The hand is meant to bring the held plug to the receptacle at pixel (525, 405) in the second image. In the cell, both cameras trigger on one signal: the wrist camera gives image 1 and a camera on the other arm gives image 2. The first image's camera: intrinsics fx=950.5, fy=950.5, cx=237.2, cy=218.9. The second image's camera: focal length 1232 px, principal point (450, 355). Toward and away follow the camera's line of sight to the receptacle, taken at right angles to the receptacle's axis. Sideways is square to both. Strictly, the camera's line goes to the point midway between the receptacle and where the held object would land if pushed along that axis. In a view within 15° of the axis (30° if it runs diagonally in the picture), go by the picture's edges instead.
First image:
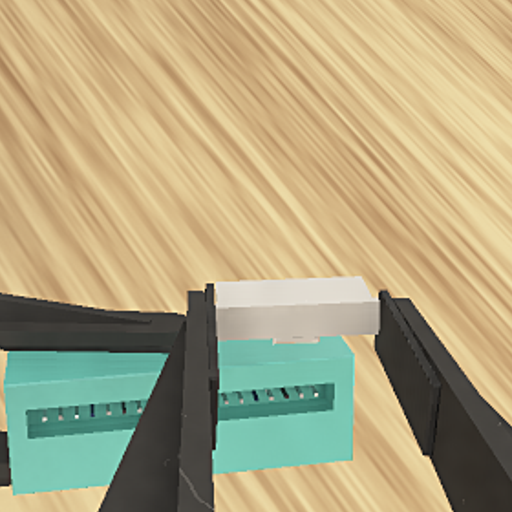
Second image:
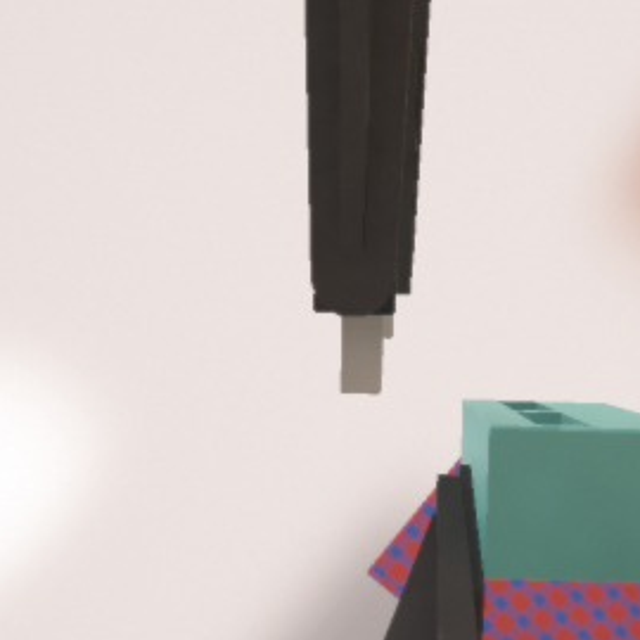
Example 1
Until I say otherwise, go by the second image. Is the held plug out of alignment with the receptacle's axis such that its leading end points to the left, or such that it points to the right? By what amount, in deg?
0 deg
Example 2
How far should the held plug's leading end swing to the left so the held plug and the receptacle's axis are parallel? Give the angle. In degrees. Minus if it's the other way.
0
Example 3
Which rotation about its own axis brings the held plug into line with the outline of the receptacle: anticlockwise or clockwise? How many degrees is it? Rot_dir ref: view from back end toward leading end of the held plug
1 deg clockwise
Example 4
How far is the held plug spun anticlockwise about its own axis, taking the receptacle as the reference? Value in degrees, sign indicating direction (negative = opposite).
1
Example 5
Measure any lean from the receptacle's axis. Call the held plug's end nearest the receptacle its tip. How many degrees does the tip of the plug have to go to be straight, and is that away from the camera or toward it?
8°, toward the camera
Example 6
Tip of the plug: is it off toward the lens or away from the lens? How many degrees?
Away from the lens, 8°
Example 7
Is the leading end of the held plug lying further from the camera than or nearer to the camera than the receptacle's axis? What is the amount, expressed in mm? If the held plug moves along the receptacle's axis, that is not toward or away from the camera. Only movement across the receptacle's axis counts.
3.1 mm further
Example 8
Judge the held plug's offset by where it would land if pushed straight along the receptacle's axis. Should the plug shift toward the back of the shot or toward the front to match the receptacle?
Toward the front
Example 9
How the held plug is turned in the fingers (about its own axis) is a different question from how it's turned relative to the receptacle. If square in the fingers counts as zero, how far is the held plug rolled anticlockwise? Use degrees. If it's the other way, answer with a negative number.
5
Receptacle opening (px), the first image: (265, 402)
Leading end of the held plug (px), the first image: (288, 292)
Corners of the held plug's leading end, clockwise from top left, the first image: (215, 281), (361, 275), (360, 303), (216, 309)
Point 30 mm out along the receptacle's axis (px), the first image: (302, 484)
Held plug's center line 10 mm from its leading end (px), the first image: (294, 312)
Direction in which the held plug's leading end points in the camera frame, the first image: [-0.04, -0.27, 0.96]
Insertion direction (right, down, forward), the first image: [-0.17, -0.26, 0.95]
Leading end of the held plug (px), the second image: (363, 378)
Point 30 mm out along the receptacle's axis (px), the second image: (531, 197)
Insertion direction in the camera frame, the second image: [-0.03, 1.00, 0.00]
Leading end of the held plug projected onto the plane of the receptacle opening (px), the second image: (362, 399)
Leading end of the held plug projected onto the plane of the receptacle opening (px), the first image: (284, 287)
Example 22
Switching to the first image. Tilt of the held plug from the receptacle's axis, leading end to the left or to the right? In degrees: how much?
7 deg right
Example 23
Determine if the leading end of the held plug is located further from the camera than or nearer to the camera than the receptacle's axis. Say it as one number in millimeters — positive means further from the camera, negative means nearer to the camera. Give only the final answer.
-19.5
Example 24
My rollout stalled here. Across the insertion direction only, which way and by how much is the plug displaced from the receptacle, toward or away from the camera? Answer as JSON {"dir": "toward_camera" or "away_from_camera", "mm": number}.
{"dir": "toward_camera", "mm": 19.5}
